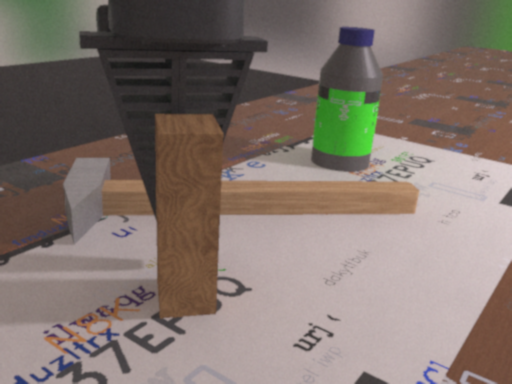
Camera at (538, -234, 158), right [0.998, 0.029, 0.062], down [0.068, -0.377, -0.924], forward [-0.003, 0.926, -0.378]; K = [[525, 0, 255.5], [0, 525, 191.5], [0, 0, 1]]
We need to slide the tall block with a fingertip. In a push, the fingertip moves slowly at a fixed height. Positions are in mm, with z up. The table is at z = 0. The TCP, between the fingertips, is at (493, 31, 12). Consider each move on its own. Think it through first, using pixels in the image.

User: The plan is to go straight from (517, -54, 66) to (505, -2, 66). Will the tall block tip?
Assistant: Center of mass: (186, 216)
Path: (200, 230) to (187, 180)
The push is 66 mm up, and the edge of the base is 17 mm past the center of mass.
Tipping takes table friction over about 0.3, and most tables have more.
Answer: Yes

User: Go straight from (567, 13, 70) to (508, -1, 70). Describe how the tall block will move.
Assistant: Center of mass: (186, 216)
Path: (315, 170) to (194, 172)
The push is 70 mm up, and the edge of the base is 14 mm past the center of mass.
Tipping takes table friction over about 0.2, and most tables have more.
Answer: It starts to tip over.
